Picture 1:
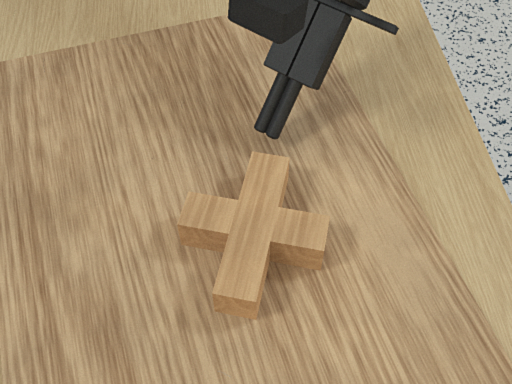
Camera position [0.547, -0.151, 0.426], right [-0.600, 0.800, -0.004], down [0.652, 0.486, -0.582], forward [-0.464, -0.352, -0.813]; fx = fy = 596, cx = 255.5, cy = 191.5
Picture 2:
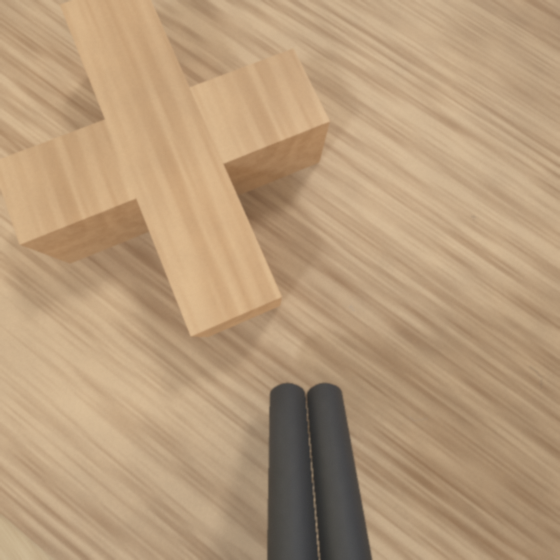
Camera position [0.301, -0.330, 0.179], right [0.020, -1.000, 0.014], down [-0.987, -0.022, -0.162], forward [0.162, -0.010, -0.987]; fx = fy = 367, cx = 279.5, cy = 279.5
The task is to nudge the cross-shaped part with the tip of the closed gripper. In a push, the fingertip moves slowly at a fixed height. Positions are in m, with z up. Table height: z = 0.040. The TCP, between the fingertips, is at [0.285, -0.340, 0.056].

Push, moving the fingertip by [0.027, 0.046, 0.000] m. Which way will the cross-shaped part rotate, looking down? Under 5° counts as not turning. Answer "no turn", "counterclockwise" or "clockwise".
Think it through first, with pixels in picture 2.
The push goes from [305, 390] to [167, 303].
In picture 2, it goes mostly left.
The center of mass is at [175, 162].
The push's line passes below the center of mass.
Pushing left, below the center of mass, turns it clockwise.
Answer: clockwise

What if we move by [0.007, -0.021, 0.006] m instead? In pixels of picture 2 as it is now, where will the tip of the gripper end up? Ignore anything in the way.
[374, 370]
